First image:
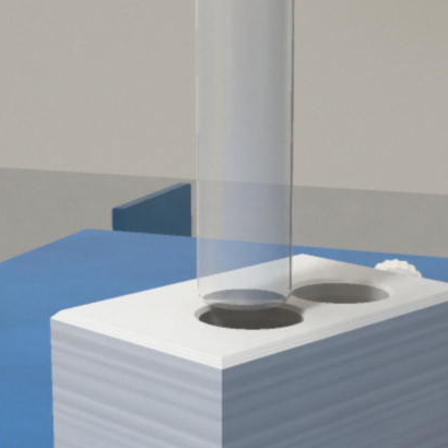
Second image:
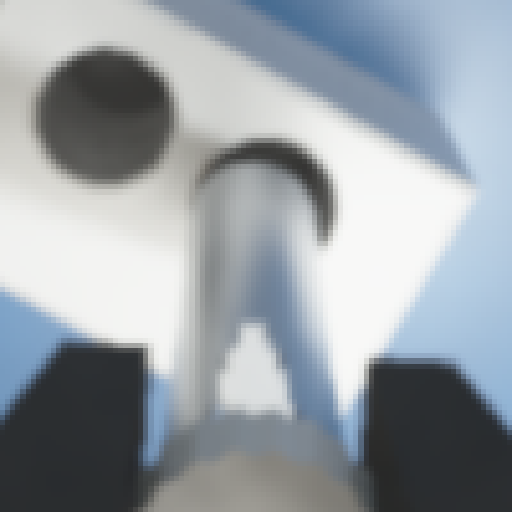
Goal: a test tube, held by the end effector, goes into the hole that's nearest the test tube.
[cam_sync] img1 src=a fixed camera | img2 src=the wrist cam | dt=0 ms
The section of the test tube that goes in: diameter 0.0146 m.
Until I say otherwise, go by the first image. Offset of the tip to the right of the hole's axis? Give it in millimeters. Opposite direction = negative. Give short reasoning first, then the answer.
Tip at [244, 299], hole at [251, 314]
Gap along the axis ≈ 1.9 mm
Pushed straight in, it lands at [244, 310]
Its miss has a component of 6.8 px to the left
Scale that way ≈ 6.49 px/mm
Offset = 6.8 / 6.49 = 1.0 mm
Final answer: -1.0
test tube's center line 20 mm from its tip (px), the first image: [244, 171]
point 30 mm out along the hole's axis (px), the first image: [251, 119]
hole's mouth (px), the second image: [265, 207]
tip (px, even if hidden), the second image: [251, 223]
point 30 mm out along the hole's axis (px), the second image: [268, 266]
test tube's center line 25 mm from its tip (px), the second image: [251, 273]
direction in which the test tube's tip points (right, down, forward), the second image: [0.00, -0.20, 0.98]
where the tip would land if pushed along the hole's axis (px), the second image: [251, 219]
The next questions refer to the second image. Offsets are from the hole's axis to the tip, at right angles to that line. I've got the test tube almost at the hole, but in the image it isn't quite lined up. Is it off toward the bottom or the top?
bottom
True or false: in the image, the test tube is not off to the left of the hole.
False
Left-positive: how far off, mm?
1.7 mm
